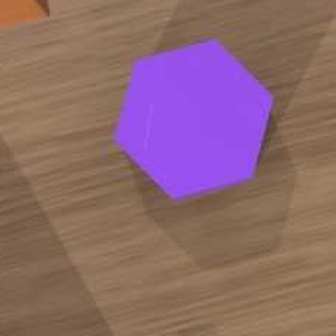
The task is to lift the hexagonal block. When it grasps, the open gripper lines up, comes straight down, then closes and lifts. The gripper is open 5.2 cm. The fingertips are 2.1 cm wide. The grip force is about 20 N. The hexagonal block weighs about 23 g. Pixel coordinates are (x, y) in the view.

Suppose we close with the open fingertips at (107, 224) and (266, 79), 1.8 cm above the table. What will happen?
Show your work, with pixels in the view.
Way in: clear.
The fingers overlap it by 0.8 cm from their tips.
Width at the pads: 3.4 cm
Once gripped, the pads press on it head-on.
Weight: about 23 g
Center of mass: (194, 122), 0.4 cm horizontally from the middle of where it's gripped
The pads can hold that.
Answer: It's held firmly, and lifts cleanly.
